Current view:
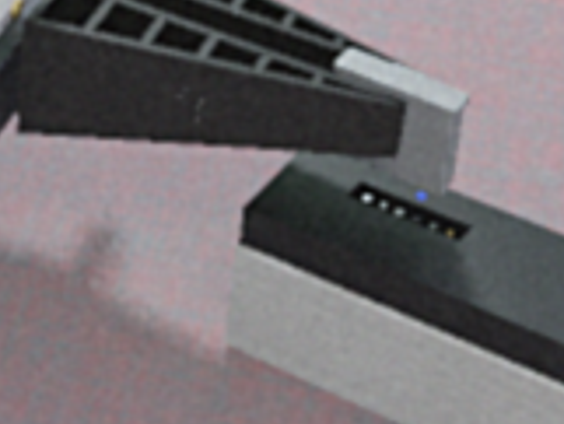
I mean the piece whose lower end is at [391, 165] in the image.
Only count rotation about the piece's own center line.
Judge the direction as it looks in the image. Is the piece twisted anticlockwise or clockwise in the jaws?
Clockwise
